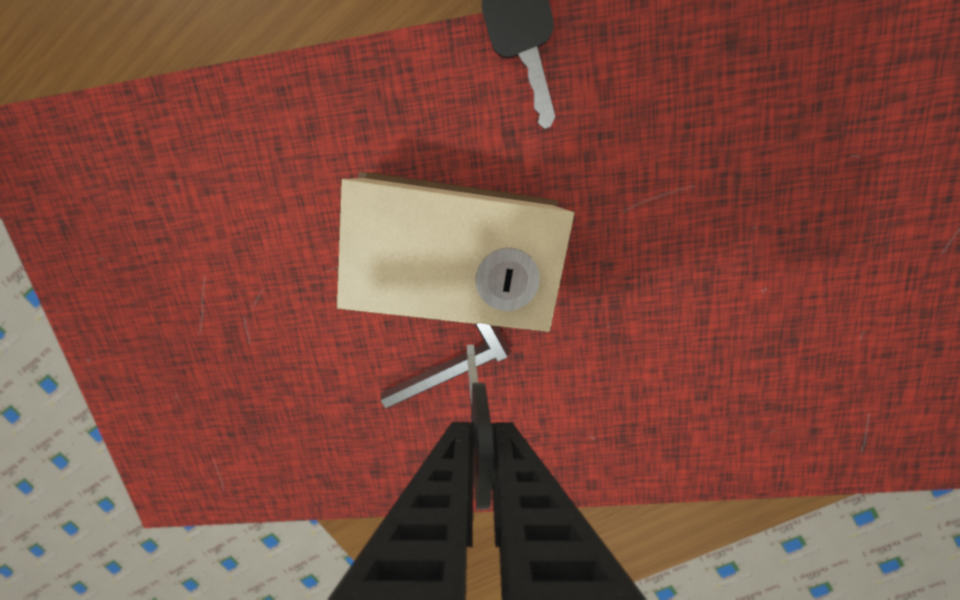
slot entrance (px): [507, 280]
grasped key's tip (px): [470, 347]
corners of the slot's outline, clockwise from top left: [506, 268], [513, 269], [509, 292], [502, 291]
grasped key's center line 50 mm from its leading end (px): [483, 466]
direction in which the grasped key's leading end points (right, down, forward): [-0.08, -0.45, 0.89]
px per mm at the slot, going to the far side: 2.7
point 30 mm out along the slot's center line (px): [521, 308]
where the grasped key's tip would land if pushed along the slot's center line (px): [469, 340]
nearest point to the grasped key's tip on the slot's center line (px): [510, 285]
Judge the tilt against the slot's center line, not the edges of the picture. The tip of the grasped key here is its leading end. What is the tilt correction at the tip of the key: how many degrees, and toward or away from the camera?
9° away from the camera
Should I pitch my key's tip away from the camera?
Yes.
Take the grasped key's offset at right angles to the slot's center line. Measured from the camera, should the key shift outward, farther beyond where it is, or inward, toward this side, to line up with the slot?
Inward
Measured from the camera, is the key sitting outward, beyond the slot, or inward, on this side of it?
Outward
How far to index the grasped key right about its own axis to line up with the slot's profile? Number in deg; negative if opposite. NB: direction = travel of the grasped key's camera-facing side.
7
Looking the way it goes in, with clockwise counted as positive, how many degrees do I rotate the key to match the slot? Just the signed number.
+7
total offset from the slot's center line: 26.2 mm
